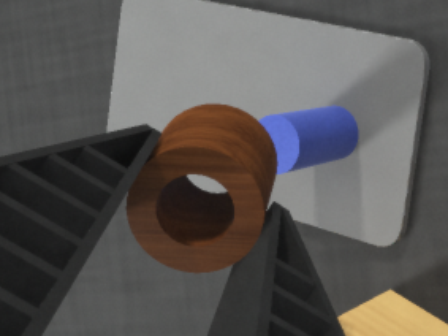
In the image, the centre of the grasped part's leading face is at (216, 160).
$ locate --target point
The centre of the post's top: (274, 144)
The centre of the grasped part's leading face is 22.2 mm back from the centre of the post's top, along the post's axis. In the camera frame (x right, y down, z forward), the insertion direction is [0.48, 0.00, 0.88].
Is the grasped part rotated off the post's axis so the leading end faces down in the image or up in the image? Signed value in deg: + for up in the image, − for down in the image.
20

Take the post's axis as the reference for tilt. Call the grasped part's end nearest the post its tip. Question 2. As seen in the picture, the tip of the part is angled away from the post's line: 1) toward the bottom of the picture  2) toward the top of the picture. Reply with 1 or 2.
2

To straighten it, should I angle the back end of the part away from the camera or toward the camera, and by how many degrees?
Away from the camera, 25 degrees

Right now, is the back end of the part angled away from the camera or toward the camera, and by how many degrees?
Toward the camera, 25 degrees

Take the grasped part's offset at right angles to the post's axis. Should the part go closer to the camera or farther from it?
Farther
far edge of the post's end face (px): (250, 149)
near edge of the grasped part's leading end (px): (272, 140)
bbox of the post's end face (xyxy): [250, 114, 299, 174]
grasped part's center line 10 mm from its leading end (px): (206, 185)
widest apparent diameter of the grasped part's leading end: 123 px
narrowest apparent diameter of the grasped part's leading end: 112 px
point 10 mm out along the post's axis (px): (243, 150)
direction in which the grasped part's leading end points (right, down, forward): [0.00, -0.25, 0.97]
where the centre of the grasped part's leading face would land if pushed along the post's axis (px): (289, 146)
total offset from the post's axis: 3.4 mm
